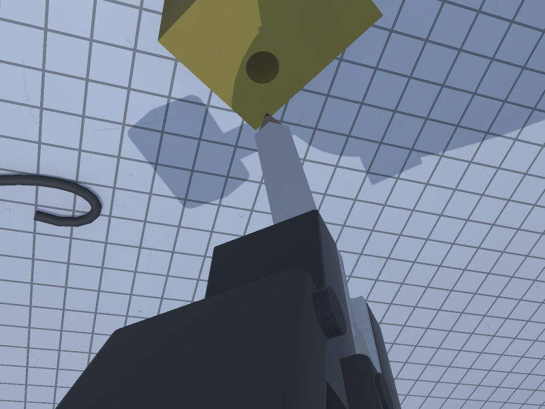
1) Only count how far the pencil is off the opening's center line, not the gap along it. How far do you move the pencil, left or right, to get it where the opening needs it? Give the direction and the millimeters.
3 mm right
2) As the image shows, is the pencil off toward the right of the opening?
No
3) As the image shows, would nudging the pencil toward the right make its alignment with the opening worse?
No
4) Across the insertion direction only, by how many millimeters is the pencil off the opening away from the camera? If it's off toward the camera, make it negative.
+1 mm
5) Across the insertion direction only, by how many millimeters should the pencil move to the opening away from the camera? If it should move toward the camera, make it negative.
-1 mm
